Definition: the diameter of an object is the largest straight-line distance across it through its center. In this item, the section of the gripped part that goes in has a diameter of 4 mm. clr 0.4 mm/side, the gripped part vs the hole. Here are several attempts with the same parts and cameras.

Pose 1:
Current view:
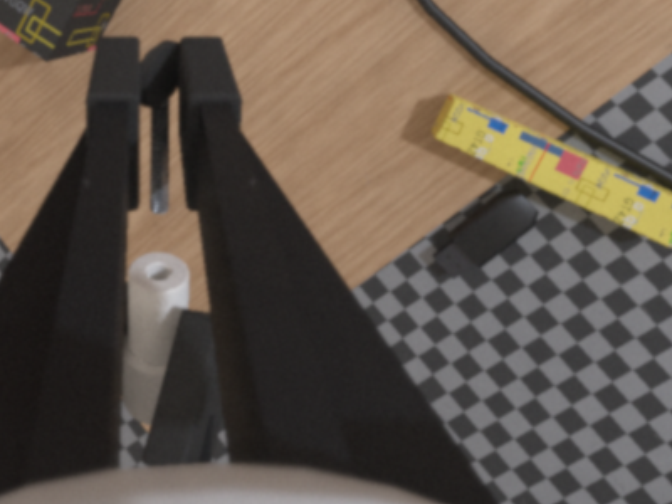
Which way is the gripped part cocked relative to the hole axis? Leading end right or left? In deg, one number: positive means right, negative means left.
0
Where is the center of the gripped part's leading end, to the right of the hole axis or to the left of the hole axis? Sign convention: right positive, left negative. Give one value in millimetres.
0
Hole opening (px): [158, 271]

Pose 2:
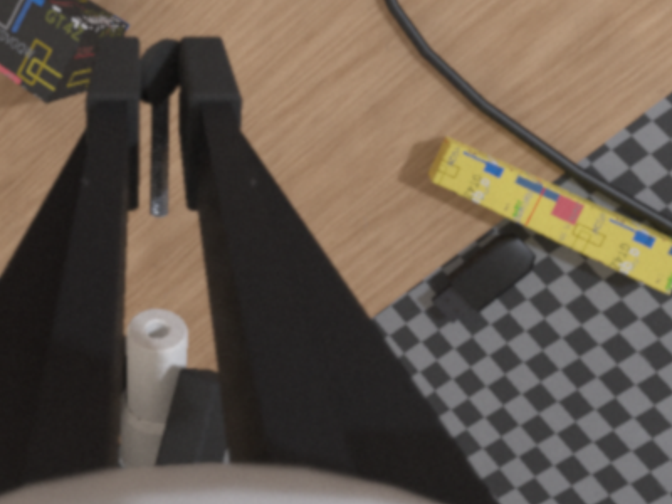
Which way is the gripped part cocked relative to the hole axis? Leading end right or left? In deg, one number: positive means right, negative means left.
0
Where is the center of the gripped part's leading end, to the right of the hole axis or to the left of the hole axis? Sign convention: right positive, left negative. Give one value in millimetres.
0
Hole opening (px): [157, 328]

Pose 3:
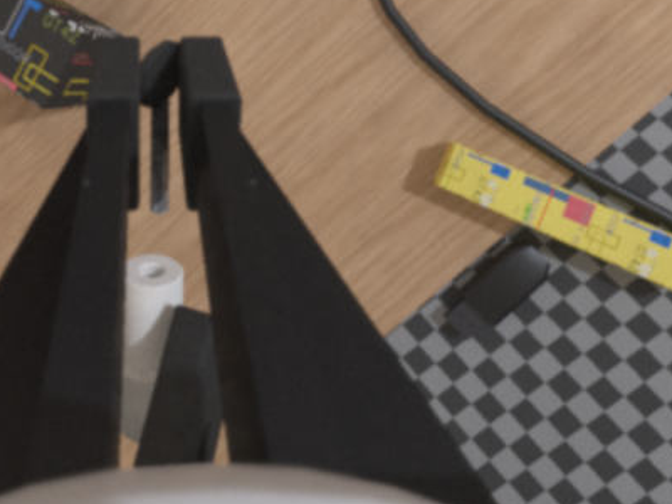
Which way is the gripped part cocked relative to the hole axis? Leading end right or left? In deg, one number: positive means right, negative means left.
0
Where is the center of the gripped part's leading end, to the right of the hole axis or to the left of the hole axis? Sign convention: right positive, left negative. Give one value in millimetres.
+1
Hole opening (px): [152, 269]

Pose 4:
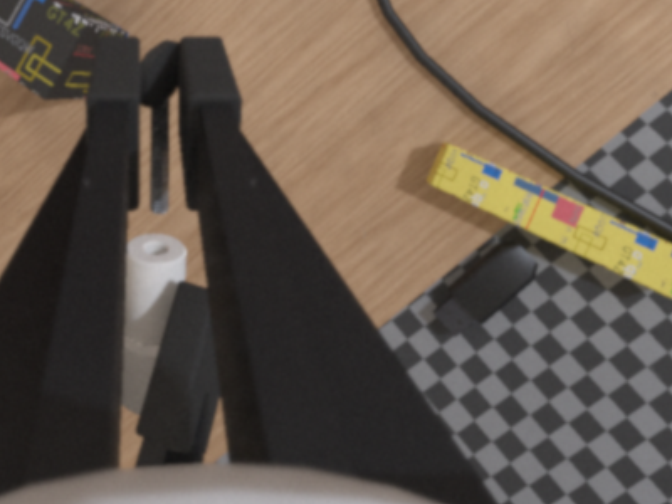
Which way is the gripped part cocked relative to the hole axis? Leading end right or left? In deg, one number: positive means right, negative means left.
+1
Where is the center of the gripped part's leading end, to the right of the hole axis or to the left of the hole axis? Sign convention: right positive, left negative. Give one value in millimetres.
0
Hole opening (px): [155, 247]

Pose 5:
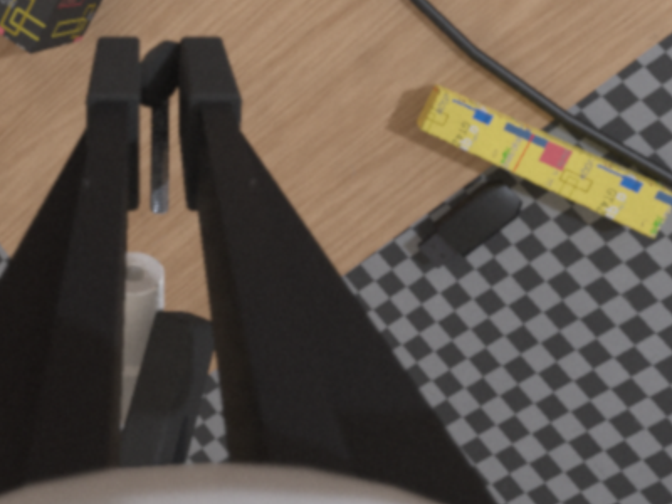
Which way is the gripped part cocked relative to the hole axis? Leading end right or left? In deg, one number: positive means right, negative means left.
0
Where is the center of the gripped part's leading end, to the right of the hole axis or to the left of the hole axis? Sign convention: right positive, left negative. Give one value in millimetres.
+5
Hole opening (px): [133, 271]

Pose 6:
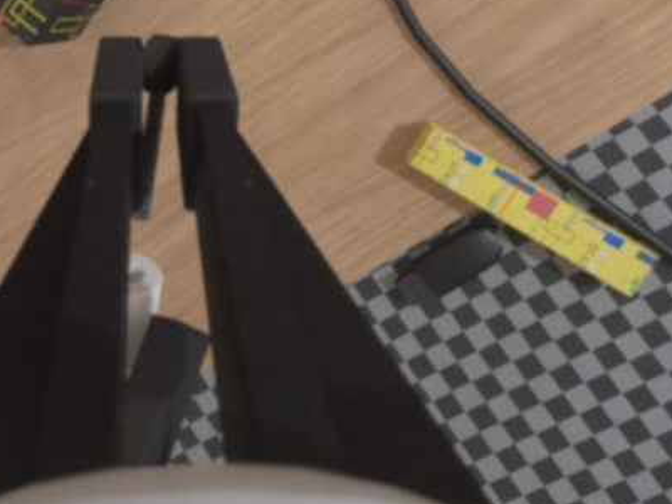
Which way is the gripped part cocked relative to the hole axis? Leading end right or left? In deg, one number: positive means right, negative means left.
-1
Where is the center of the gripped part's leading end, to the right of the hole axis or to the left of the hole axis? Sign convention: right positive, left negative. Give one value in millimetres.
0
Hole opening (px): [131, 272]

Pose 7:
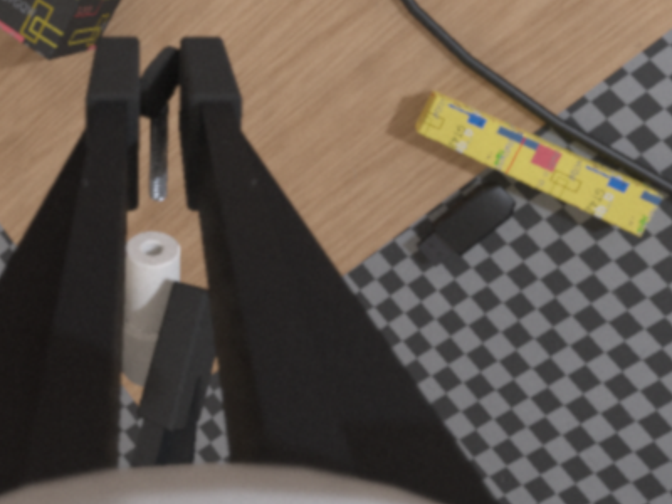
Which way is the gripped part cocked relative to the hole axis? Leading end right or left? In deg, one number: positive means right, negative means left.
0
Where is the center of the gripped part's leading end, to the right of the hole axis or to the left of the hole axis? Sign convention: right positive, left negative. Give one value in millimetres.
+1
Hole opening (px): [152, 247]

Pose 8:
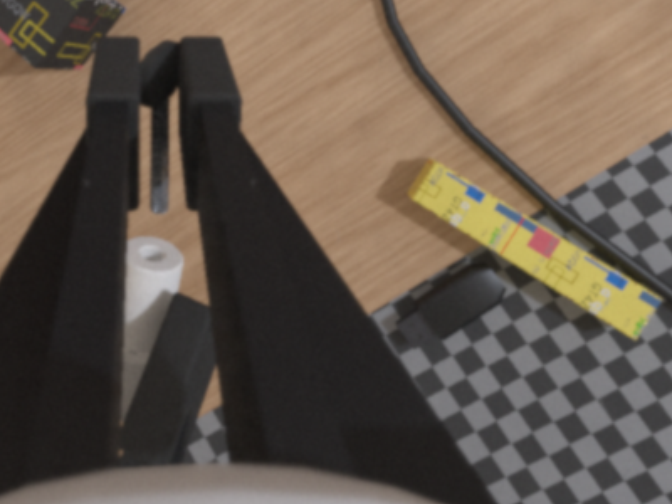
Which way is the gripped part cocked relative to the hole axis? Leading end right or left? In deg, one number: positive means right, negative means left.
+8
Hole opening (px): [152, 253]
